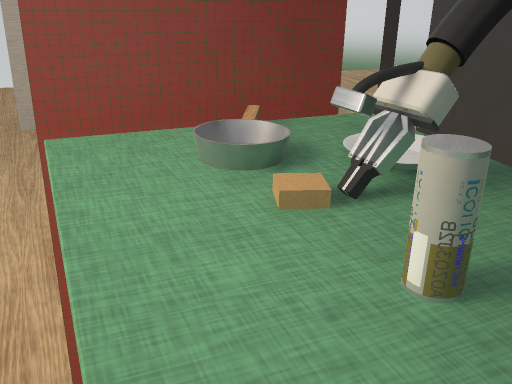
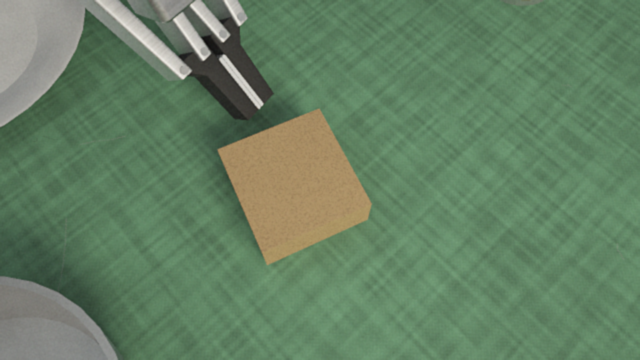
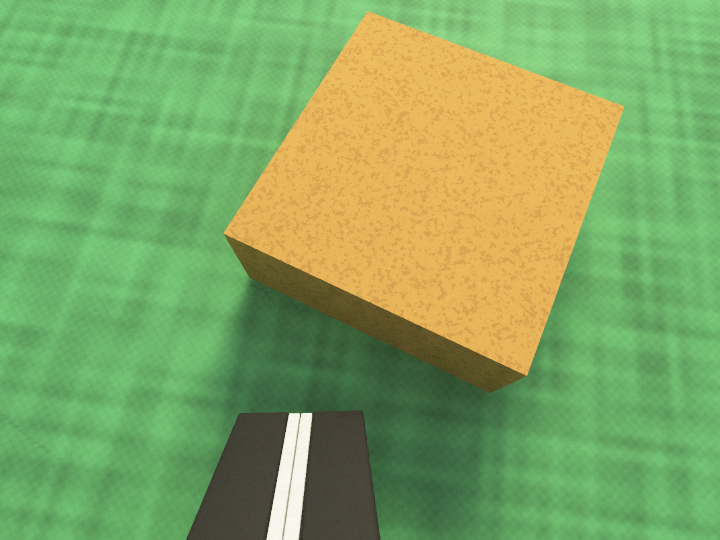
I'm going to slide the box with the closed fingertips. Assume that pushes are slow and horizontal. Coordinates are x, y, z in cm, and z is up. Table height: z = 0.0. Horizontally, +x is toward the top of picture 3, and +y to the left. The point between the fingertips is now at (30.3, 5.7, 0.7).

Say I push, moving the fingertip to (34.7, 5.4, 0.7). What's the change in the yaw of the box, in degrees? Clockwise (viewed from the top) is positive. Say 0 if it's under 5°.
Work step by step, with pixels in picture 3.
The push goes from (303, 451) to (323, 244).
In picture 3, it goes mostly up.
The center of mass is at (427, 196). Projected to the push's height, it's at (424, 207).
The push's line passes left of the center of mass.
Pushing up, left of the center of mass, turns it clockwise.
Answer: 18
